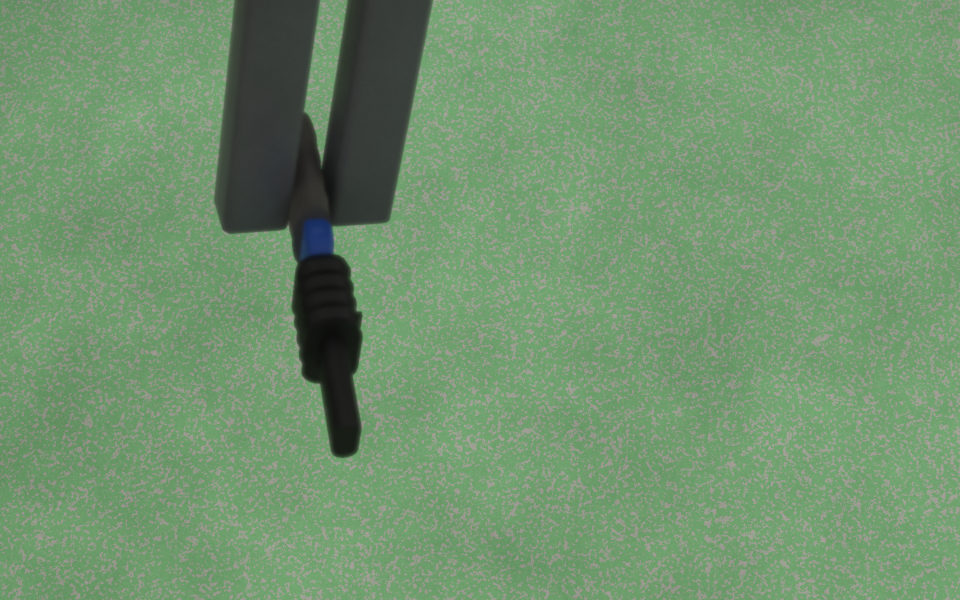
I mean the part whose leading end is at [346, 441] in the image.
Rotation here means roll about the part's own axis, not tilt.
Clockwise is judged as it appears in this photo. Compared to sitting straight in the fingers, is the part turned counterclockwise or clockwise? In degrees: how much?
counterclockwise, 3.6°
